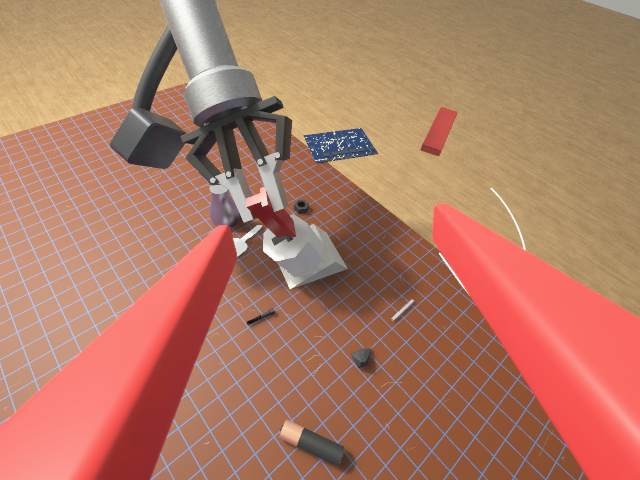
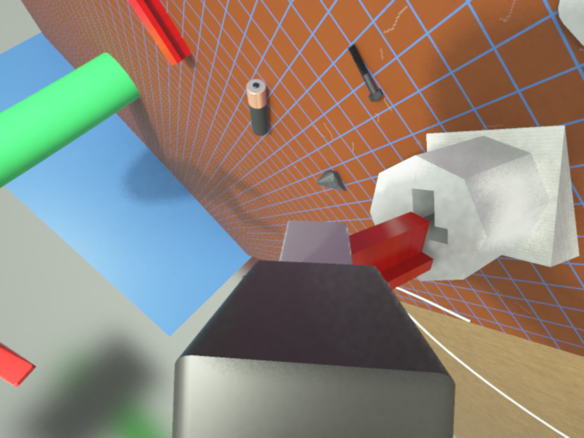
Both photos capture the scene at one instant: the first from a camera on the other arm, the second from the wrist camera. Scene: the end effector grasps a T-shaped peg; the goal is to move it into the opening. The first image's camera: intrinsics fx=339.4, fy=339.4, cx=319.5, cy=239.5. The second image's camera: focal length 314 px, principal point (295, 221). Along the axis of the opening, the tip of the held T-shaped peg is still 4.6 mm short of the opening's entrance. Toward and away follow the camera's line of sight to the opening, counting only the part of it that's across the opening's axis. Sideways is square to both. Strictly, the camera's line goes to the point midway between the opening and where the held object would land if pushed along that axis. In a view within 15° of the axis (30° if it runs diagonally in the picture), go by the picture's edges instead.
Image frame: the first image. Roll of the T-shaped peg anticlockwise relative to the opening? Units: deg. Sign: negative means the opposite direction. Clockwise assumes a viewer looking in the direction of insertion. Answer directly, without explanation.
-16.1
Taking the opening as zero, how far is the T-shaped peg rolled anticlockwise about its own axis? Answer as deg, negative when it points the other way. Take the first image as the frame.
-16.1
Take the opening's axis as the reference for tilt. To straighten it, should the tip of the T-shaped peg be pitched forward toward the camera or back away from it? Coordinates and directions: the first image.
The tip should be pitched forward toward the camera.
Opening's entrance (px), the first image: (281, 237)
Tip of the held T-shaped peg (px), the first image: (286, 231)
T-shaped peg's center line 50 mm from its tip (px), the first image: (262, 205)
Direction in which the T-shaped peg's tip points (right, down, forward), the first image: [0.31, 0.41, 0.86]
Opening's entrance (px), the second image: (423, 214)
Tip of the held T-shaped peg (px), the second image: (415, 237)
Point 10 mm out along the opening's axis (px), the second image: (405, 222)
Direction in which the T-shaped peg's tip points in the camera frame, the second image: [0.85, -0.28, 0.44]
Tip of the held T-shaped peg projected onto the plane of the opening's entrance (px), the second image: (423, 233)
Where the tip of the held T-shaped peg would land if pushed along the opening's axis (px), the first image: (287, 233)
